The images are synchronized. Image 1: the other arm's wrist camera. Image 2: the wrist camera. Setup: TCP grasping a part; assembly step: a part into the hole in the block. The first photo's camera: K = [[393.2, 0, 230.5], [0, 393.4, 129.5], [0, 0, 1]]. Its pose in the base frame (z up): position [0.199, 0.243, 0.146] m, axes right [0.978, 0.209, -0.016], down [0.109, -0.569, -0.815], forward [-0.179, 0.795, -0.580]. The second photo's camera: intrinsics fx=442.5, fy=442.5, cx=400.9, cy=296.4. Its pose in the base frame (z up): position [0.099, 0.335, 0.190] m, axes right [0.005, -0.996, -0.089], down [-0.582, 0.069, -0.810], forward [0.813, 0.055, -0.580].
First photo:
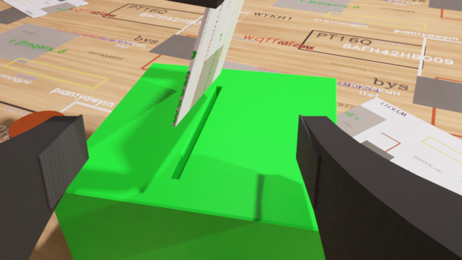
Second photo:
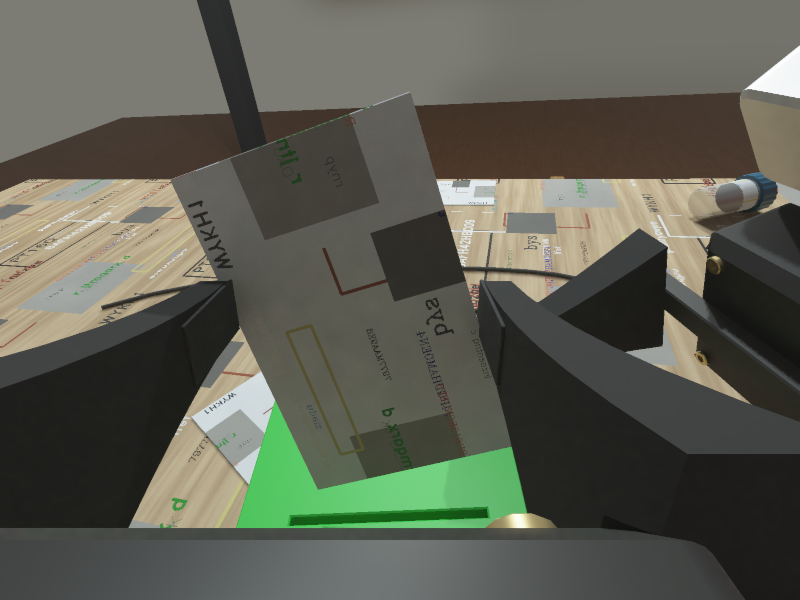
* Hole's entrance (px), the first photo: (200, 124)
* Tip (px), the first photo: (200, 94)
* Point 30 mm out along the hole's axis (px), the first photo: (194, 42)
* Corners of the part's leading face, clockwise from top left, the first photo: (217, 73), (219, 74), (176, 125), (173, 124)
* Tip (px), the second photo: (412, 468)
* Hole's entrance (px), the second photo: (387, 516)
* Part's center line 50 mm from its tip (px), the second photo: (346, 296)
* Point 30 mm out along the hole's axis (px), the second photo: (374, 451)
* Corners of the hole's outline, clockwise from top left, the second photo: (290, 516), (486, 508), (488, 516), (288, 525)
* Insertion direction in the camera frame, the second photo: [0.09, 0.81, 0.58]
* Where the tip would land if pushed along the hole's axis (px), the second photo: (417, 502)
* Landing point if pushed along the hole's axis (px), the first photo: (203, 139)
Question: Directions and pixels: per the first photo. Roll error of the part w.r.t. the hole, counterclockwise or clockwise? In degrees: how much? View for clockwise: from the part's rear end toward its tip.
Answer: 0°
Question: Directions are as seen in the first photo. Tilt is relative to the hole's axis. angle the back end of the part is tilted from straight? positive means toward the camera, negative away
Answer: -8°
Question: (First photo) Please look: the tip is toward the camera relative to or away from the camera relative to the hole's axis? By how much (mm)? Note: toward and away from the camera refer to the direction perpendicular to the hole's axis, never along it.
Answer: Toward, 9 mm
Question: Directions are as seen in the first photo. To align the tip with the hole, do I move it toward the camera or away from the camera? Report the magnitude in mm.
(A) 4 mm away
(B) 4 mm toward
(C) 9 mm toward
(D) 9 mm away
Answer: D
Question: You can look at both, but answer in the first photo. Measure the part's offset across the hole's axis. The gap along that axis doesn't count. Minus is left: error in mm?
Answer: 1 mm
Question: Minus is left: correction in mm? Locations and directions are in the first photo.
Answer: -1 mm
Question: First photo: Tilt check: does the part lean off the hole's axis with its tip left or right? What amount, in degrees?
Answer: Left, 20°
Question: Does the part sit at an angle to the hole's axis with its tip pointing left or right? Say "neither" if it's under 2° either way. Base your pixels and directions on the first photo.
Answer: Left
